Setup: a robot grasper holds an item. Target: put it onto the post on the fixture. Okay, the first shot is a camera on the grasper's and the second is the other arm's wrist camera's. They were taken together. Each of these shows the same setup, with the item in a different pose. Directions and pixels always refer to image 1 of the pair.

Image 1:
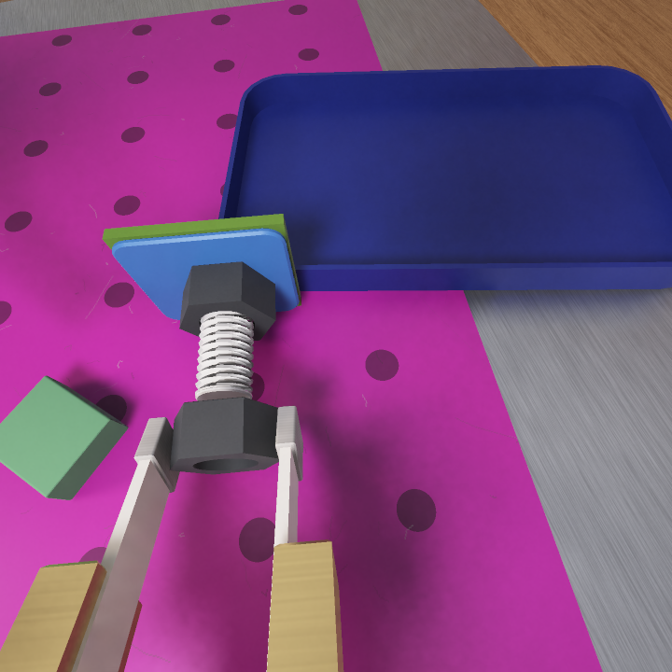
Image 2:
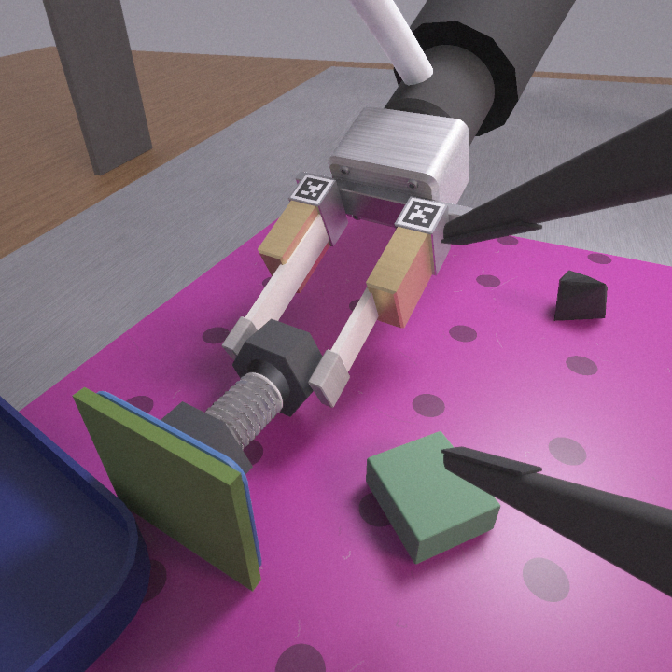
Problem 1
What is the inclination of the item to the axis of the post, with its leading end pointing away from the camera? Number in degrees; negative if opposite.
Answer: 1
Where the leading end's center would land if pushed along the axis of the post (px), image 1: [228, 398]

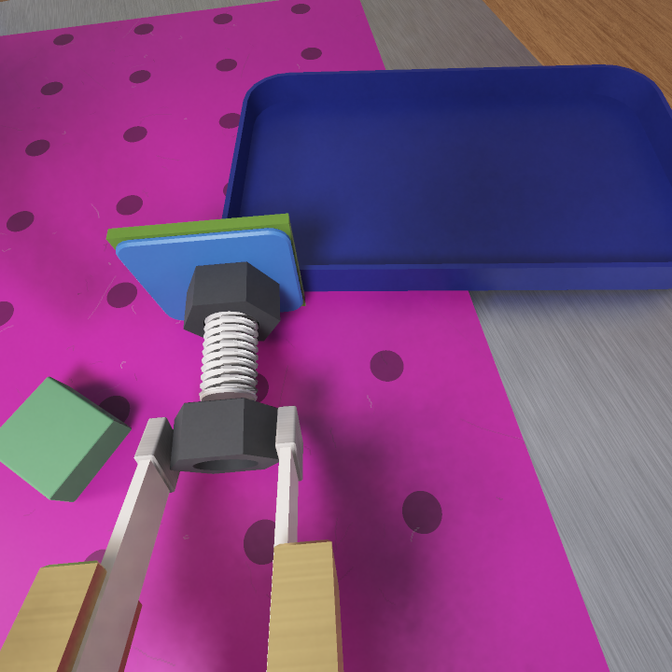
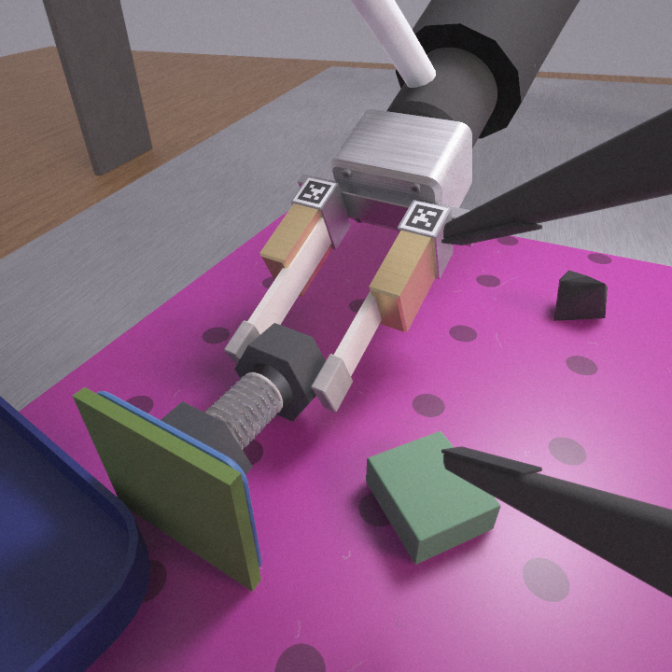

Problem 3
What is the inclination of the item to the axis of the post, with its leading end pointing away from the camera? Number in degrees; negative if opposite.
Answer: 0
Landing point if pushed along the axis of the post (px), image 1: [228, 400]

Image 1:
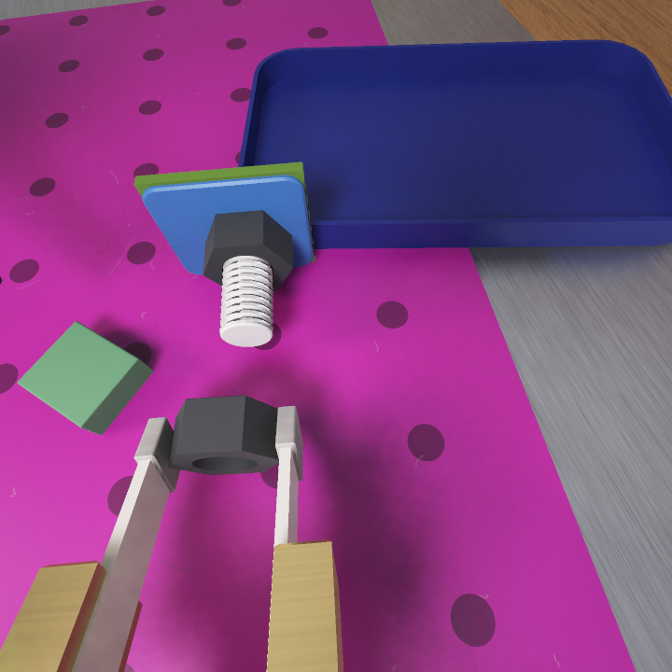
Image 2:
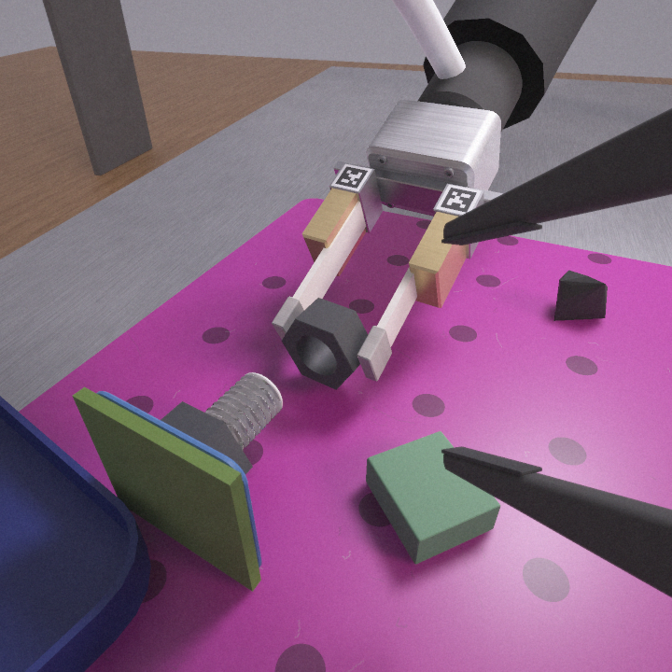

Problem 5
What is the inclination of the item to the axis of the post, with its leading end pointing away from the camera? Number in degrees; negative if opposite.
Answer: 3
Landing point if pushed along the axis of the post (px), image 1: [232, 338]

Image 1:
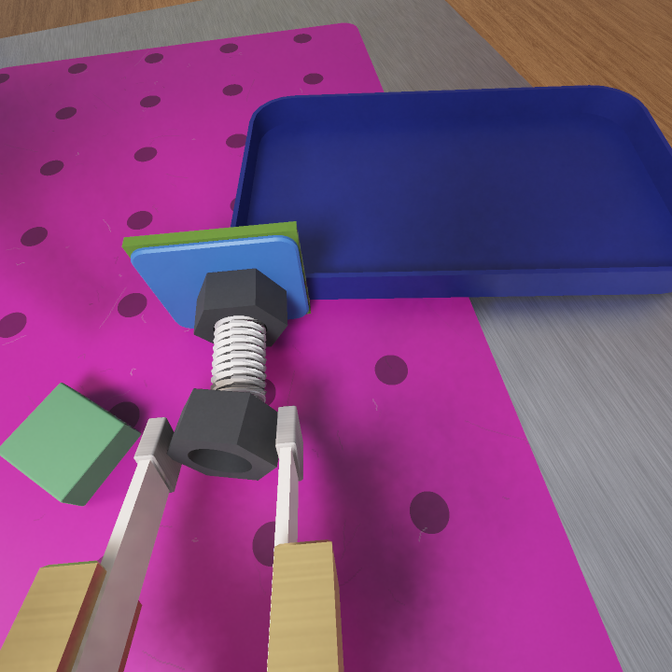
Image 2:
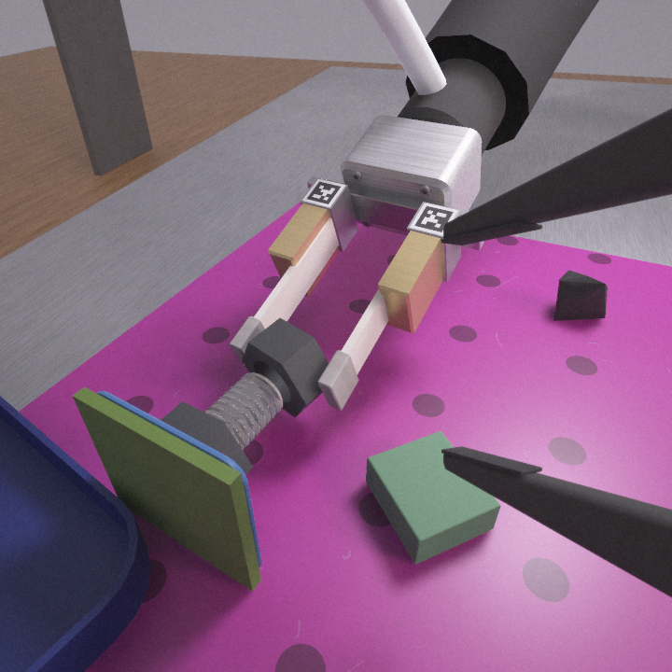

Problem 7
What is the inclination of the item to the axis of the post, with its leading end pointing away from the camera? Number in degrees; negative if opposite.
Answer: 6
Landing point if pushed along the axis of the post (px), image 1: [234, 400]

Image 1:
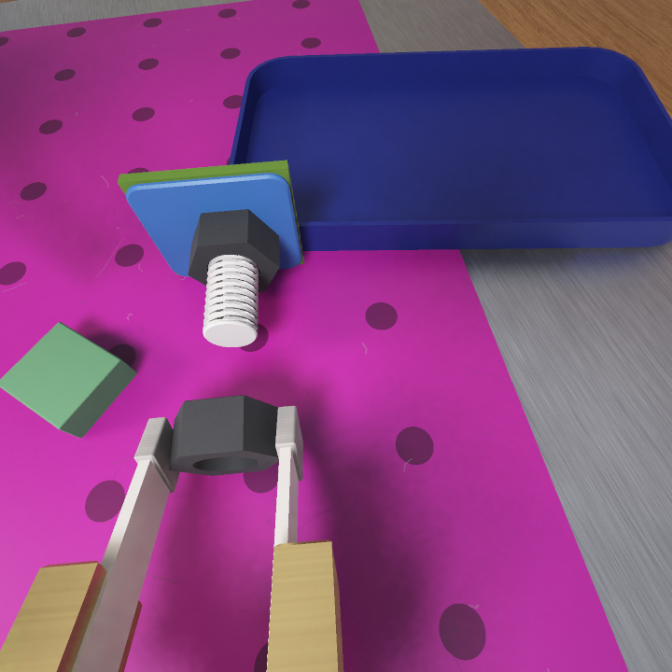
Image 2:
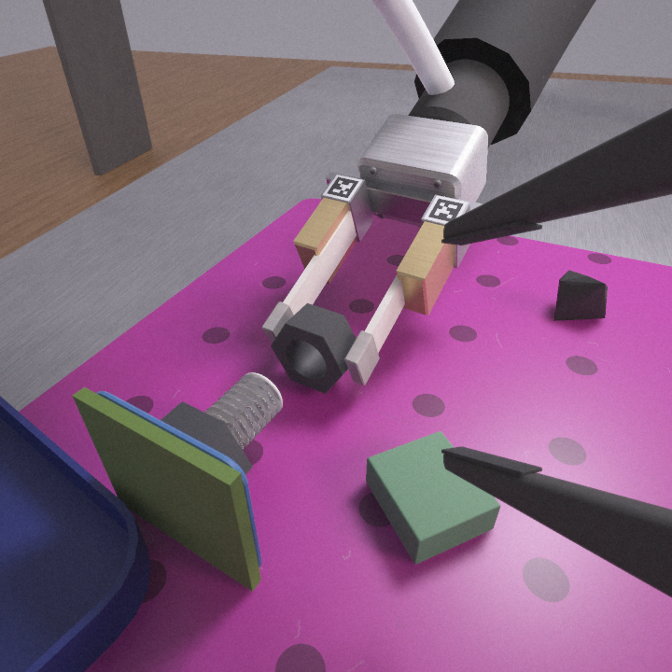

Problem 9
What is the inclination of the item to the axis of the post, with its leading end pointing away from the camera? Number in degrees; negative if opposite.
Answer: 1
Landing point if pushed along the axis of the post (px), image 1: [231, 341]
